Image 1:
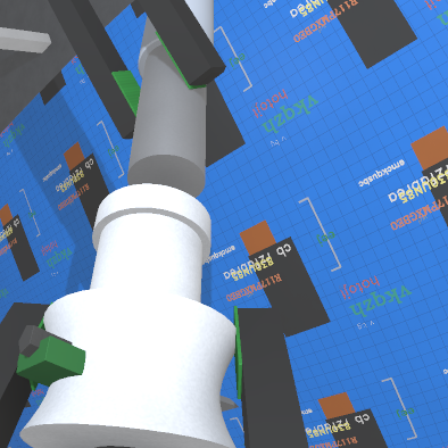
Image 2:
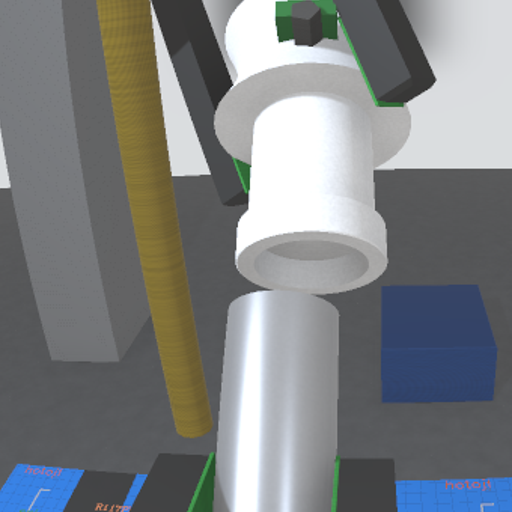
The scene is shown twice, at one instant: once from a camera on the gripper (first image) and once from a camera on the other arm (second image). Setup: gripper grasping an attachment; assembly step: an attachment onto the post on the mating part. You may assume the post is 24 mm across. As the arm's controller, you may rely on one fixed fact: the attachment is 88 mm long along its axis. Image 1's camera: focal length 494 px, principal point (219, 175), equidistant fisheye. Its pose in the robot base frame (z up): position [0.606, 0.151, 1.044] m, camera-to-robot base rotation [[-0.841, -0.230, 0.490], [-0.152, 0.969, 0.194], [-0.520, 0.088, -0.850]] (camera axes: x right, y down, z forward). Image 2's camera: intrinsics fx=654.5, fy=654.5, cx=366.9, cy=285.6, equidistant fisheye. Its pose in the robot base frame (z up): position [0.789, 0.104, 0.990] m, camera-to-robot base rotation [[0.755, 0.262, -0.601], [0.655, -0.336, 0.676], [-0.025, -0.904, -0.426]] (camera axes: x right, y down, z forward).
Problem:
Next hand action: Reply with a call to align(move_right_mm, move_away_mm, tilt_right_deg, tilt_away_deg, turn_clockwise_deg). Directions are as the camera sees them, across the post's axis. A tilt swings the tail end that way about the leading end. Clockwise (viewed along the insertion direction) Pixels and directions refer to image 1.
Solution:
align(2.7, -4.9, 2, 4, 0)
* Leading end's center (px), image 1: (153, 222)
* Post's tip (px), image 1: (166, 181)
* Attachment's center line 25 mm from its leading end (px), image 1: (145, 295)
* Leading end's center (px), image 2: (311, 266)
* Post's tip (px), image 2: (283, 314)
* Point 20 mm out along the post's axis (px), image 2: (288, 235)
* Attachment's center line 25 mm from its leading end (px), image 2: (312, 172)
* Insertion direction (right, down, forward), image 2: [0.00, 0.89, -0.45]
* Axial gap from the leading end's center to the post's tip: 12.3 mm
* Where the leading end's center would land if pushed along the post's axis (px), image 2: (309, 316)
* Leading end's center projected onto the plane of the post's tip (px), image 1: (156, 190)

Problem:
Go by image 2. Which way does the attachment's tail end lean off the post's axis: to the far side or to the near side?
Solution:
Near side

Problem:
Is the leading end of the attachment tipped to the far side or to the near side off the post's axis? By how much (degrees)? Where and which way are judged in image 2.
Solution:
3 deg to the far side
